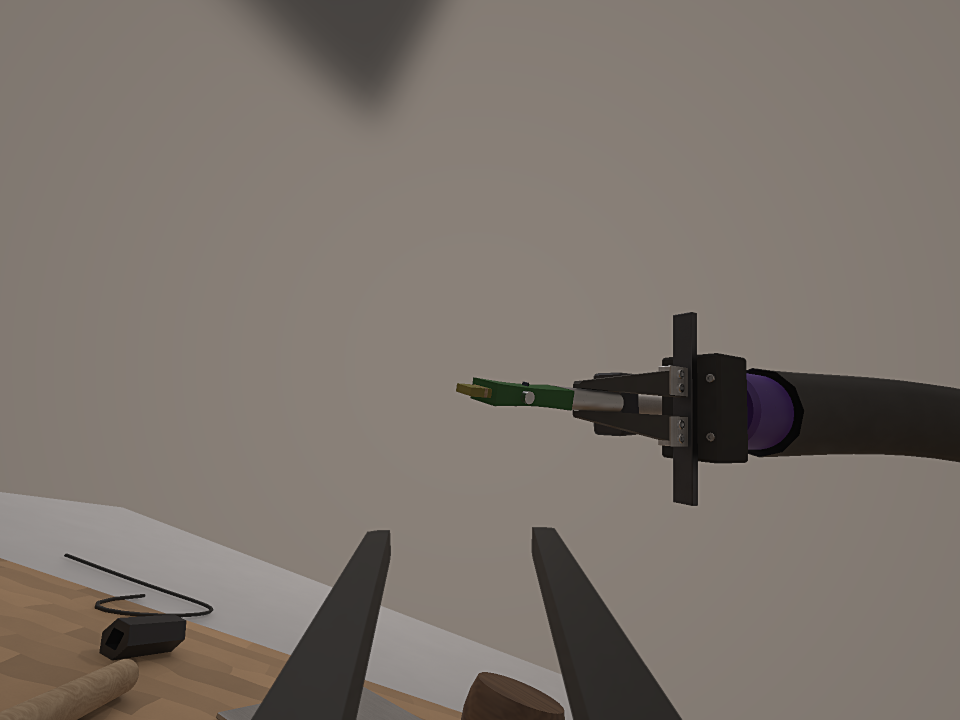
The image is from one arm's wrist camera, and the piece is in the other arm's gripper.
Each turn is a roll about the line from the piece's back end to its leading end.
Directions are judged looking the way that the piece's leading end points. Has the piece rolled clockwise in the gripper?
no
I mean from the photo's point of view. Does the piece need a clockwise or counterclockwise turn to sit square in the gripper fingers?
counterclockwise
